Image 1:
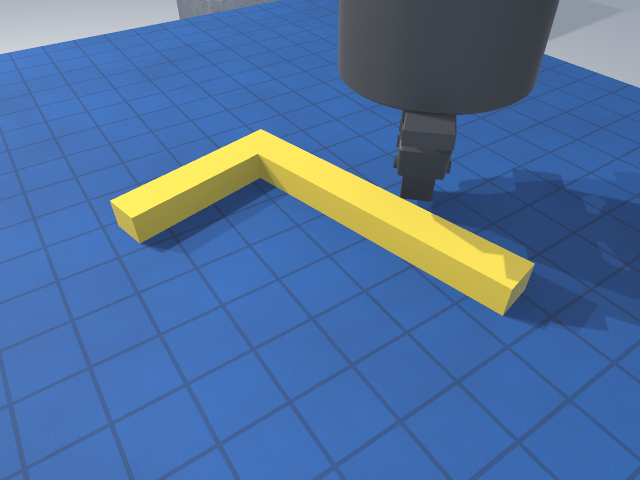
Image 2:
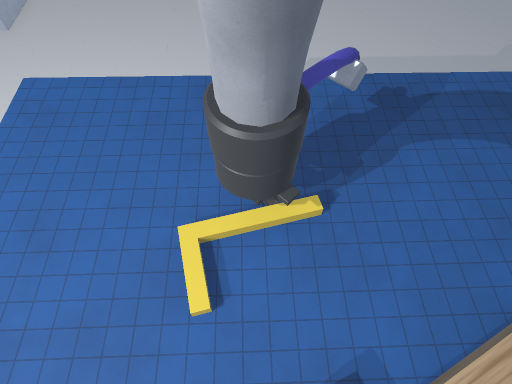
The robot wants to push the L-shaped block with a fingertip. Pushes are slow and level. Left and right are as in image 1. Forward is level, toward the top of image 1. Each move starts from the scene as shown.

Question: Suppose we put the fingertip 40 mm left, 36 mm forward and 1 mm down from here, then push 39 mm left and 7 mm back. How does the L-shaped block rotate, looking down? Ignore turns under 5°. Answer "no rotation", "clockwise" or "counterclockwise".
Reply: counterclockwise

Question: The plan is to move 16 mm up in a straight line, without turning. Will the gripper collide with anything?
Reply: No.

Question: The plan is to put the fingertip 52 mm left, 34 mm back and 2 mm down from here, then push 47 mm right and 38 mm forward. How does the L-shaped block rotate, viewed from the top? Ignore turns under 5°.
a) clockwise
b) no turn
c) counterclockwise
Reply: c

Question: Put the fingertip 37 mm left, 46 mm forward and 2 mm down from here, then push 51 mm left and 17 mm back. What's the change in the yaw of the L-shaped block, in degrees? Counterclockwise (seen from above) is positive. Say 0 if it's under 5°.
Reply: 22

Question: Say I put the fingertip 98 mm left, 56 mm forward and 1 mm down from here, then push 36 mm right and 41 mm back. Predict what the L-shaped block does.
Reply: It slides along with almost no turn.

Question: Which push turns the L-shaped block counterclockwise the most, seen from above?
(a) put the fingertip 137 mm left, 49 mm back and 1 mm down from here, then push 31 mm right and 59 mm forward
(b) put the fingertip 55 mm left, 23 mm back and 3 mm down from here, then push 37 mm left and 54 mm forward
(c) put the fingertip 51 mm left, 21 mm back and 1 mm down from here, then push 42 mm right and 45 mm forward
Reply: (c)

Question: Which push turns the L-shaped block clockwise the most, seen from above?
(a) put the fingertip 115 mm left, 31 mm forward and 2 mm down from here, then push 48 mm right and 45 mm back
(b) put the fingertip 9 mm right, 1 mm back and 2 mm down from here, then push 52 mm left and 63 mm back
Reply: (b)

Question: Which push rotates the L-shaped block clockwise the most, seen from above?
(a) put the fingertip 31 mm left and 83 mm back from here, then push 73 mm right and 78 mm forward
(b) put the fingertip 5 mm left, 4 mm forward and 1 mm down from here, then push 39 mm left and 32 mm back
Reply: (b)

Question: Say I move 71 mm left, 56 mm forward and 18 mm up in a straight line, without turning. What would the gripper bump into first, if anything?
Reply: Nothing
